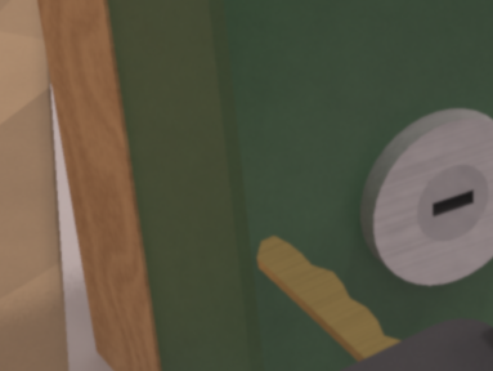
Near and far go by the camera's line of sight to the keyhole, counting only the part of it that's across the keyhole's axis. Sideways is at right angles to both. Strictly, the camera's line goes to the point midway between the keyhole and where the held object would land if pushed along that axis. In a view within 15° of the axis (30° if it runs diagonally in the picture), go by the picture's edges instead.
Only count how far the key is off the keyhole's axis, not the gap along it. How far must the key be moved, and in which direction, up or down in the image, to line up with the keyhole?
21.9 mm up

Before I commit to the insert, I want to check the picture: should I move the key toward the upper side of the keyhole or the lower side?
Move it toward the upper side in the picture.

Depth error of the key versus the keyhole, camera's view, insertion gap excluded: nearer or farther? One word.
nearer

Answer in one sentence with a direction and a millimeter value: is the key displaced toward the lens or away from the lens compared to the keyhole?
It is displaced 22.8 mm toward the lens.

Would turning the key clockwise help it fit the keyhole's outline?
Yes.

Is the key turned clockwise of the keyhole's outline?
No.

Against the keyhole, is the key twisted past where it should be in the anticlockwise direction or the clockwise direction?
anticlockwise

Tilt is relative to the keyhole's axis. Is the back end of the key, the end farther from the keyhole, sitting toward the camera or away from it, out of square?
Away from it

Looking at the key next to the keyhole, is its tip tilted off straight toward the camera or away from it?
Its tip is tilted off toward the camera.

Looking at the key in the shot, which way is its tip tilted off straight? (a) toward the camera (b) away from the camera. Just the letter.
a
